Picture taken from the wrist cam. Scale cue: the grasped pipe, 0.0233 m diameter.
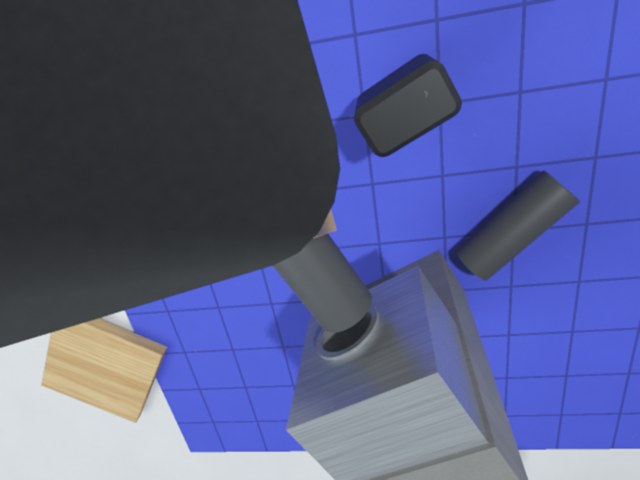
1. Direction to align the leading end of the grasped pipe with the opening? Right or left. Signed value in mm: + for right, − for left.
-5
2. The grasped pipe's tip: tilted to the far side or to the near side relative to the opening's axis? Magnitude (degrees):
4° to the far side
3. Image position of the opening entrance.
[345, 328]
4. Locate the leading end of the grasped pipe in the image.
[345, 309]
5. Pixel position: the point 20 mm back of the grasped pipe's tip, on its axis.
[318, 273]
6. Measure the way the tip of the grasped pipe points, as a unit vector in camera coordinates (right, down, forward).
[0.54, 0.74, 0.40]
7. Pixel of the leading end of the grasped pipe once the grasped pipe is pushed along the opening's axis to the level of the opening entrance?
[356, 322]
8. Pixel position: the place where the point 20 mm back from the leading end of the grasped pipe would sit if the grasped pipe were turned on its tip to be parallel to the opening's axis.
[317, 271]
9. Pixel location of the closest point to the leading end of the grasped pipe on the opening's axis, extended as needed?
[335, 315]
